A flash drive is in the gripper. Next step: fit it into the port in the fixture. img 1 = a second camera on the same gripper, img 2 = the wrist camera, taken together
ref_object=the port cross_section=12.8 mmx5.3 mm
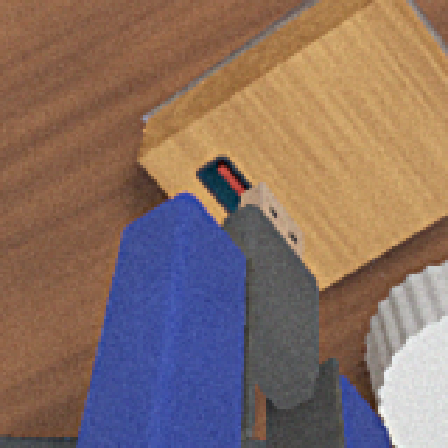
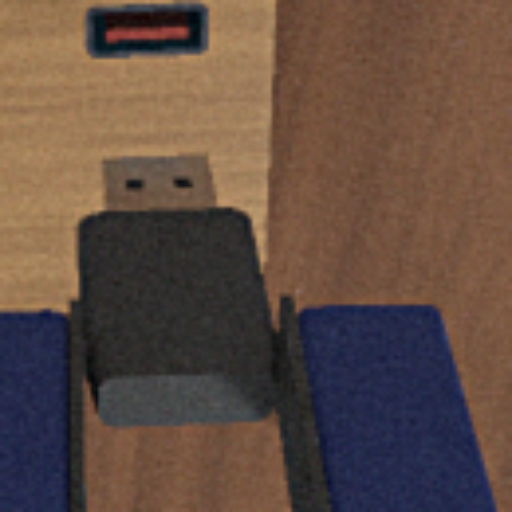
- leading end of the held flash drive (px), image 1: (272, 214)
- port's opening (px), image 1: (232, 191)
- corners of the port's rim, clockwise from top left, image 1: (199, 173), (223, 158), (266, 209), (242, 224)
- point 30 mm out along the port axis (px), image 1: (225, 288)
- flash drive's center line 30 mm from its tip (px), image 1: (266, 323)
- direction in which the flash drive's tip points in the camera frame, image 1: [0.04, -0.37, 0.93]
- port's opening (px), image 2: (147, 30)
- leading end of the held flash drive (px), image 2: (154, 171)
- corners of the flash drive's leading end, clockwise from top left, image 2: (101, 156), (208, 153), (206, 186), (101, 189)
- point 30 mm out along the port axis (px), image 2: (161, 177)
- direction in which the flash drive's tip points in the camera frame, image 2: [-0.05, -0.61, 0.79]
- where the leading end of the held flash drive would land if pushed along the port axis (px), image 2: (147, 94)
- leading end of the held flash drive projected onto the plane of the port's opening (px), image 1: (273, 166)

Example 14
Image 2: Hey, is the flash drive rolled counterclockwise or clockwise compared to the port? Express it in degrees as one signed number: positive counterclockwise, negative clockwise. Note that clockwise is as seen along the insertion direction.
-2

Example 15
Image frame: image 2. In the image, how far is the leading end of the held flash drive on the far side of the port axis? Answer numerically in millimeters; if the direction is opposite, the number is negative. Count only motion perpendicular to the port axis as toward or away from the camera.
8.8

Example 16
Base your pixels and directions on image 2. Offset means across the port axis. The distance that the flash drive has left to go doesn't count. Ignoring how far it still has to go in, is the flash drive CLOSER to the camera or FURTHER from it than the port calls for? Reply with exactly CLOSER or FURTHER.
FURTHER
